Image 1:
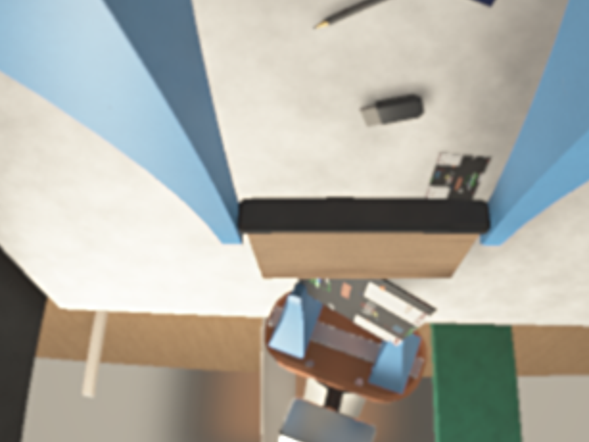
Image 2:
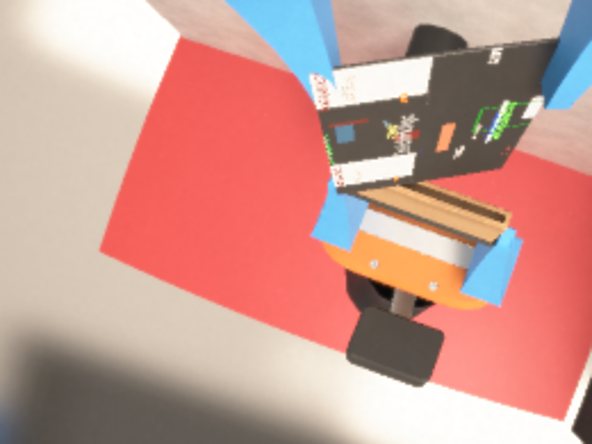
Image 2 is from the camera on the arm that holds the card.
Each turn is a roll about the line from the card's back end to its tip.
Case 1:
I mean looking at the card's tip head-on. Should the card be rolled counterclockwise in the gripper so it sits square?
yes
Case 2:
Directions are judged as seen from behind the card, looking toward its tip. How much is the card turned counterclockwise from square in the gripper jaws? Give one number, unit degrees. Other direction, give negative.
10
